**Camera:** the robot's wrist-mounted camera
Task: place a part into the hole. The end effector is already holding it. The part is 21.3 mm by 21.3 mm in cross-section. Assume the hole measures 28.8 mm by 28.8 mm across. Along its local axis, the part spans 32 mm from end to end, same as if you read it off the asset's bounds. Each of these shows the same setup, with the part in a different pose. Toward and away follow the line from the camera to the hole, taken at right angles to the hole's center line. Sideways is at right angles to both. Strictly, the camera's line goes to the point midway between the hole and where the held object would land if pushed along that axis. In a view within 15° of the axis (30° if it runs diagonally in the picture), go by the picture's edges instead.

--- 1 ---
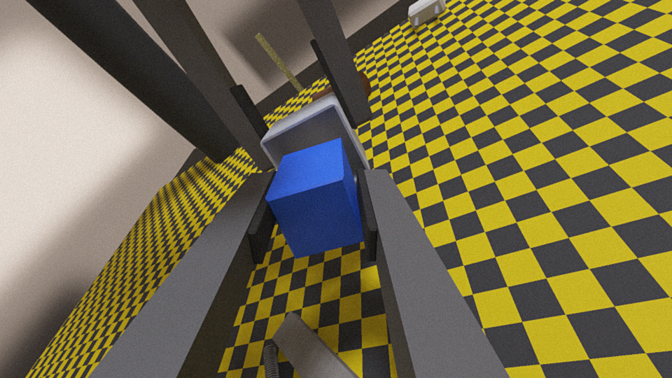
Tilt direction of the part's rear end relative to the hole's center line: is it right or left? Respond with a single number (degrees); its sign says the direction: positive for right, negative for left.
0.0
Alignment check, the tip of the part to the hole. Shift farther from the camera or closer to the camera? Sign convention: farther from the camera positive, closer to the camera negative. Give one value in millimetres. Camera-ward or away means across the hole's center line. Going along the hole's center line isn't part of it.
-4.0
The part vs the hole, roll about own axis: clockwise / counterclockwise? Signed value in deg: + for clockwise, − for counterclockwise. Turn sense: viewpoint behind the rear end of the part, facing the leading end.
9.4
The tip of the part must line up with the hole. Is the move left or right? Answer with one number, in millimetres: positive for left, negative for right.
2.2
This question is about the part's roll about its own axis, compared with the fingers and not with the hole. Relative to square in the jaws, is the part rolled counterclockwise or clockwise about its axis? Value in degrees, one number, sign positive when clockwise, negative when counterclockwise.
-16.5
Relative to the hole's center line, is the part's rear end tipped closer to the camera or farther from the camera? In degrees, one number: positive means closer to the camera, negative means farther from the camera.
0.0
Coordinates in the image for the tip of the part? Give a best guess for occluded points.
(321, 172)
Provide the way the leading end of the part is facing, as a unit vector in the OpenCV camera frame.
[-0.01, -0.46, 0.89]

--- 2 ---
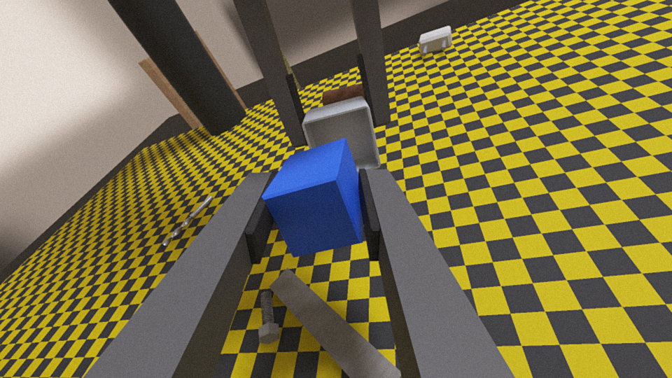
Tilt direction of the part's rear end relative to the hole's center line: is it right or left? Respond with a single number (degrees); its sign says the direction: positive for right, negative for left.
-6.2
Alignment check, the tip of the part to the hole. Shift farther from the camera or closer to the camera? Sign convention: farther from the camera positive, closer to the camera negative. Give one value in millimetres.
0.7
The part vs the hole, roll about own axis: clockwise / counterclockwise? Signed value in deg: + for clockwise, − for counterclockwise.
-4.7
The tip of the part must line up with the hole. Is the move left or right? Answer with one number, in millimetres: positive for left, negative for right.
-6.6
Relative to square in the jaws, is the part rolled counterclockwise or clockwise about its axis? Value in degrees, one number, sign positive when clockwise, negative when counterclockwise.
-18.1
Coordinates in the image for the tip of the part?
(327, 172)
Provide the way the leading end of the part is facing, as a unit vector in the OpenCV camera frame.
[0.10, -0.46, 0.88]

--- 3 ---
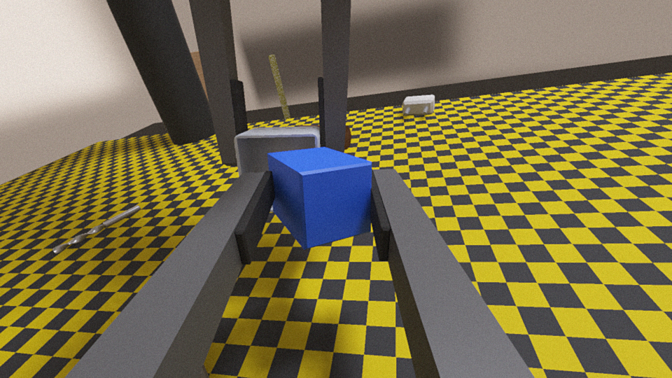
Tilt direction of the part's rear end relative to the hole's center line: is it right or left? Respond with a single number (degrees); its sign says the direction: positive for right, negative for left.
22.1
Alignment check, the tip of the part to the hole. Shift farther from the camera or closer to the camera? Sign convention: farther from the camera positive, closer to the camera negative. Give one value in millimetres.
4.1
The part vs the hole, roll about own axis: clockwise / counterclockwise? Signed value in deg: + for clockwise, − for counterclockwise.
0.0
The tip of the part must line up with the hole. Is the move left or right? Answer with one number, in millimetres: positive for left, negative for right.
7.0
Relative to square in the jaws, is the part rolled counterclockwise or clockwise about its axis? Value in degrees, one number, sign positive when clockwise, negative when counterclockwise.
-0.2
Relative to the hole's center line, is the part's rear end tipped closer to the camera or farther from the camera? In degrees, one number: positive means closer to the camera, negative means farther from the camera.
15.7
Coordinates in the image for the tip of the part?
(298, 178)
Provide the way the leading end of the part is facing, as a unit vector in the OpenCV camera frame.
[-0.46, -0.26, 0.85]

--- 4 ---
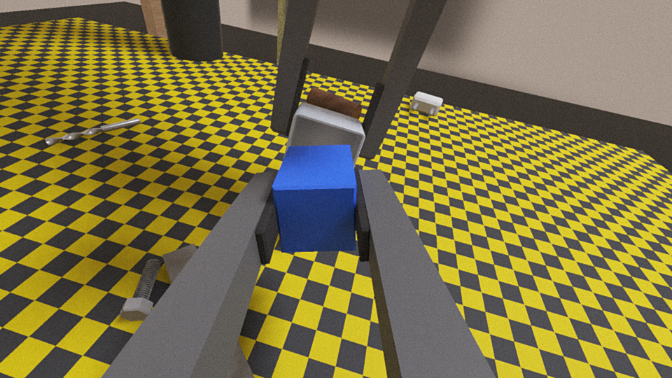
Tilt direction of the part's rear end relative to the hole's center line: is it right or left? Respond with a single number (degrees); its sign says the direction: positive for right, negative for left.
0.0
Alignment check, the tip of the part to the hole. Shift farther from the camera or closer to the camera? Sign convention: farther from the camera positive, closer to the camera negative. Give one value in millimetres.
2.1
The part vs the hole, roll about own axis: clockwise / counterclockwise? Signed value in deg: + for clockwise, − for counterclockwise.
-18.6
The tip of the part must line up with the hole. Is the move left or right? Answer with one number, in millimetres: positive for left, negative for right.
0.6
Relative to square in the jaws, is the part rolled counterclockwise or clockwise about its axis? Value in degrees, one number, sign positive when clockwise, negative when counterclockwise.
0.0
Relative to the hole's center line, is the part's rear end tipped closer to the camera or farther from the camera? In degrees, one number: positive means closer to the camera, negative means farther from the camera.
0.0
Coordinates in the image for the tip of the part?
(320, 172)
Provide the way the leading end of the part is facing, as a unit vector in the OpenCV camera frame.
[-0.01, -0.46, 0.89]

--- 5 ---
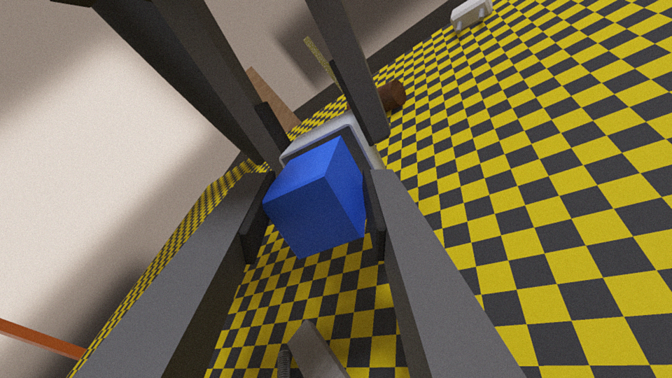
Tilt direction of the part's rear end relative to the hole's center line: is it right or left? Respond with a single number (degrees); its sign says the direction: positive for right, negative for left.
0.3
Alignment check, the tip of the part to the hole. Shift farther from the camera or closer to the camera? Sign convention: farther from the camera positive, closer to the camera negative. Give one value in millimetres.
1.5
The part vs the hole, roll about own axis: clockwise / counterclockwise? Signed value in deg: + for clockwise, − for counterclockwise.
0.0
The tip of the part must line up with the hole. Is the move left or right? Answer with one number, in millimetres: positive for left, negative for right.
-1.7
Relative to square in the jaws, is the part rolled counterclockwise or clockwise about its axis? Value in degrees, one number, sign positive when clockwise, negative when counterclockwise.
-27.3
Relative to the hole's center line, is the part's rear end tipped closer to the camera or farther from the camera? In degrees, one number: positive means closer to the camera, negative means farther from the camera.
0.3
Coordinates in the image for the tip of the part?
(329, 172)
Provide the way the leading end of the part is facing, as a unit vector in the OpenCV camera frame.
[0.13, -0.46, 0.88]

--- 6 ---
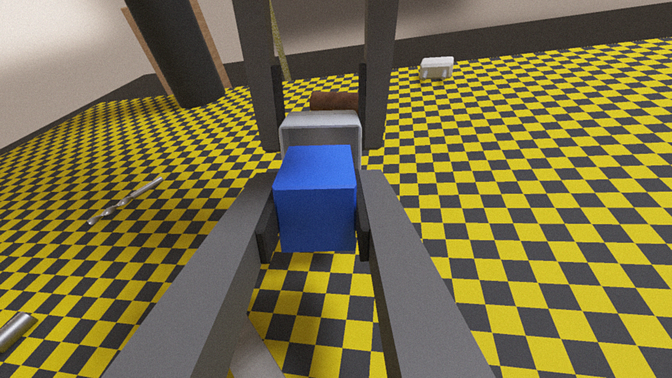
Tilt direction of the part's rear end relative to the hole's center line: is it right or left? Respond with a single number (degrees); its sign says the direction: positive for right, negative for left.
0.0
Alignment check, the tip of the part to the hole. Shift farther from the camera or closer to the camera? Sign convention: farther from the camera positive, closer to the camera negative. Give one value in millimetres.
0.0
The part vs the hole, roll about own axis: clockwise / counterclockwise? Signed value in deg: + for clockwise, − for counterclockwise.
0.0
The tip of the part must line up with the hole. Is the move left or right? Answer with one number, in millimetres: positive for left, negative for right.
0.0
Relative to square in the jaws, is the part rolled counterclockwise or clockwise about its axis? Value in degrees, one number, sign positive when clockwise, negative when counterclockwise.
0.0
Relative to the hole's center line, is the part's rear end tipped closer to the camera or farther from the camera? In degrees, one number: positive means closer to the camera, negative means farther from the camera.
0.0
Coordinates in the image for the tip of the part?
(320, 172)
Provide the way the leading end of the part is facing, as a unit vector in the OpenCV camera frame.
[-0.01, -0.46, 0.89]

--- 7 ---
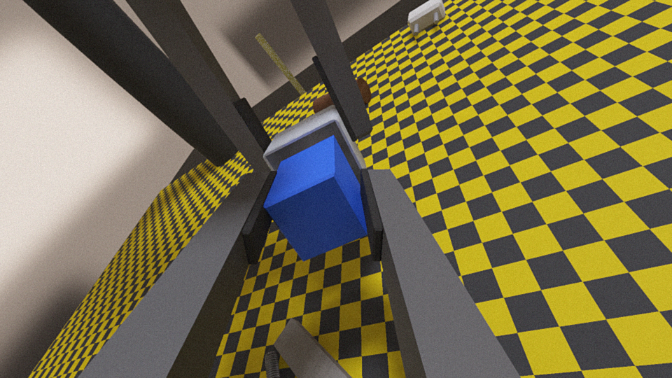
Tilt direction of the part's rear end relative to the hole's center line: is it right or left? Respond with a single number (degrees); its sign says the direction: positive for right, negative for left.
0.3
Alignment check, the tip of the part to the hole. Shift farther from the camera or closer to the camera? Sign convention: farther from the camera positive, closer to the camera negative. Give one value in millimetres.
1.0
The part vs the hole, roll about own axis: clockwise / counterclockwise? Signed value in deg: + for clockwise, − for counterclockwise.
0.0
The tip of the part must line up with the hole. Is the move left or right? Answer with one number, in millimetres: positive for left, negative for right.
1.0
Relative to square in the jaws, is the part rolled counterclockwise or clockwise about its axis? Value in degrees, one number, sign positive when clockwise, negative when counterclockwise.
-25.7
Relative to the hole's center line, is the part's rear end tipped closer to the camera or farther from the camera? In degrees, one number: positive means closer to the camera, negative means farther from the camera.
0.2
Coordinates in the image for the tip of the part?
(321, 172)
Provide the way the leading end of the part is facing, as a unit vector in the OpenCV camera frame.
[-0.02, -0.46, 0.89]

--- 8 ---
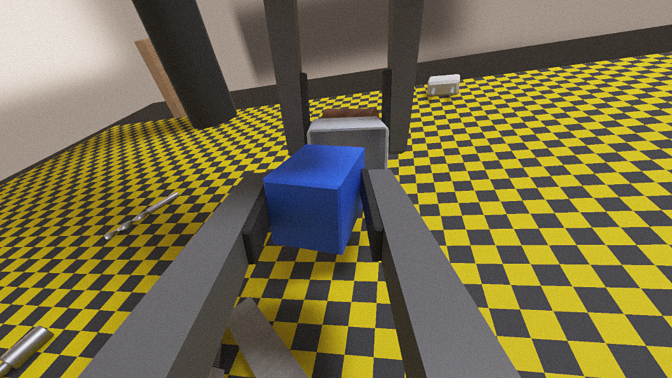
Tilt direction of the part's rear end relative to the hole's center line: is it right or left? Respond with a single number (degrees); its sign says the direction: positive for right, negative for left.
-16.9
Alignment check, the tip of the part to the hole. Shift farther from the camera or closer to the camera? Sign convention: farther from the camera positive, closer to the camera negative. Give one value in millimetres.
1.0
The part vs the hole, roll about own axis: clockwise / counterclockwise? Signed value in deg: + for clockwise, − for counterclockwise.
0.9
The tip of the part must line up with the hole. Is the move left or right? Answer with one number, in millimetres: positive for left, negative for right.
-5.1
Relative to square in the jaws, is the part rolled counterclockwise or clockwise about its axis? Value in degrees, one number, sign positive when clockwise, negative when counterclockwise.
-0.5
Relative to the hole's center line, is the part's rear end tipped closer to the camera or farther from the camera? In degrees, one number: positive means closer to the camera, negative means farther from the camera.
-2.1
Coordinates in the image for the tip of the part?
(335, 173)
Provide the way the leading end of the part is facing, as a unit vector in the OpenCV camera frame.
[0.28, -0.43, 0.86]
